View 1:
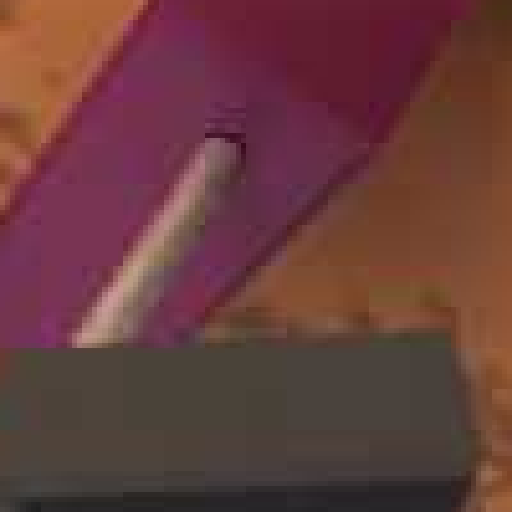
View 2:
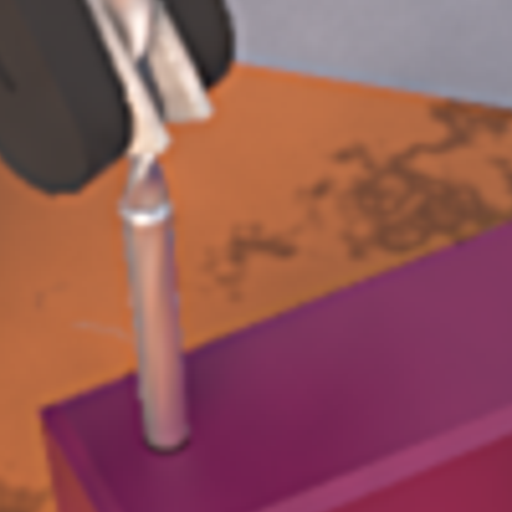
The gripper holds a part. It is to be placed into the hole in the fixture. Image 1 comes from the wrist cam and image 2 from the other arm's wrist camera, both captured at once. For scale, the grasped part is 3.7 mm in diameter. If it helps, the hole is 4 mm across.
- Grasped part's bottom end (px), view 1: (225, 152)
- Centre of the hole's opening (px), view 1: (226, 151)
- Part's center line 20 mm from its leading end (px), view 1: (116, 317)
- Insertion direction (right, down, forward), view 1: [0.52, -0.73, 0.44]
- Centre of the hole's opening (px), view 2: (167, 435)
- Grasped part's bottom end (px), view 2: (167, 434)
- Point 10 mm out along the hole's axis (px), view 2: (160, 357)
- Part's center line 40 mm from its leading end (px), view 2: (131, 53)
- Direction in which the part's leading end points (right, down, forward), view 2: [0.08, 0.57, 0.82]
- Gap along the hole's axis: 0.1 mm
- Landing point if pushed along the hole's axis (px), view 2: (167, 435)
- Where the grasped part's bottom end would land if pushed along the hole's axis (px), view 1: (226, 151)
